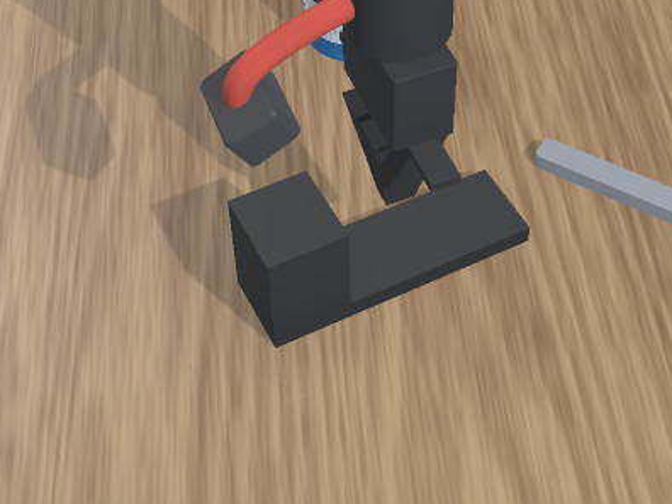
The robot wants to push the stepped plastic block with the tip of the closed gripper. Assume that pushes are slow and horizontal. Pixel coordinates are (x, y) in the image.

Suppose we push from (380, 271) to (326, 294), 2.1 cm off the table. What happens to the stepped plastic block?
It slides, and turns clockwise by about 5° (seen from above).
